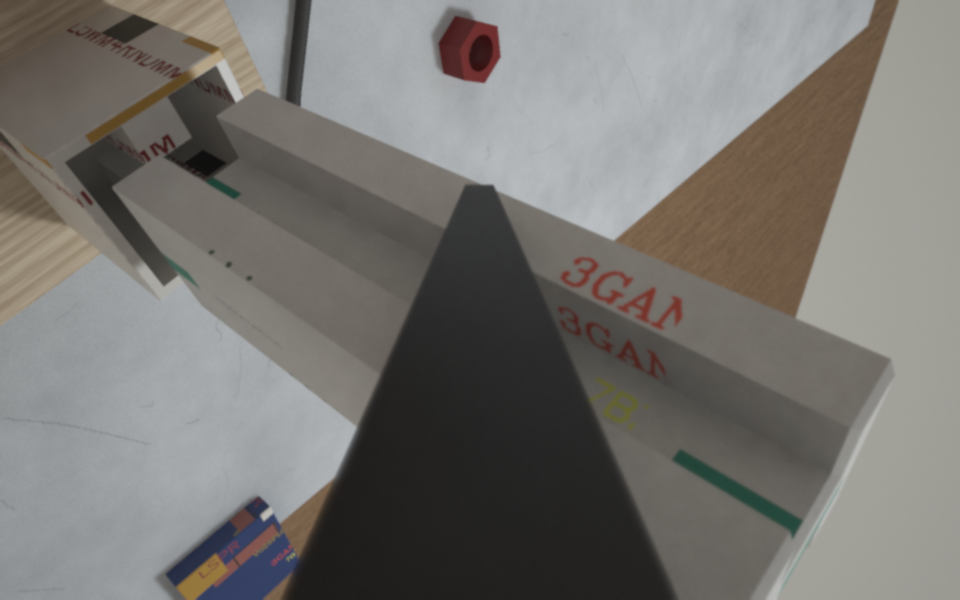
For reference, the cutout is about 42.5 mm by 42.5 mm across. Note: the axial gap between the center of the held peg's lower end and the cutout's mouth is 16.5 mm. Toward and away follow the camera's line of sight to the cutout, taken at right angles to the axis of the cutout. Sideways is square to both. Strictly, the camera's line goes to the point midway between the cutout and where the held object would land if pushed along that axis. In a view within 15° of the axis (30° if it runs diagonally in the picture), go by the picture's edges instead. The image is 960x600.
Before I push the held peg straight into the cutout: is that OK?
Yes. It's lined up and straight, so guide it straight in.
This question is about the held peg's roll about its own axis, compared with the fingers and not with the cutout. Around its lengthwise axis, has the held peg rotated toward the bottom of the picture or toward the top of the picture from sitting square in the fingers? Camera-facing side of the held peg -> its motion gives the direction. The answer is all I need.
down
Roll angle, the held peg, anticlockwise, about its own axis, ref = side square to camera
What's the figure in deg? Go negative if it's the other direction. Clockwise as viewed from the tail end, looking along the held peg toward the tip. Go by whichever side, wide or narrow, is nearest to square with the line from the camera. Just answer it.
-24
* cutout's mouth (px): (188, 180)
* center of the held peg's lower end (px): (225, 199)
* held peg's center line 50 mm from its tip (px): (357, 279)
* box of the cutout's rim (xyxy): [77, 70, 277, 282]
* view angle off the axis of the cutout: 34 degrees
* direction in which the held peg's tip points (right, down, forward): [-0.74, -0.40, 0.53]
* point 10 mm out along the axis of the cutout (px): (209, 192)
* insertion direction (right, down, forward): [-0.74, -0.40, 0.53]
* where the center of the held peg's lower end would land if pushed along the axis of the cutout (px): (190, 178)
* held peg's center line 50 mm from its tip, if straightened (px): (357, 279)
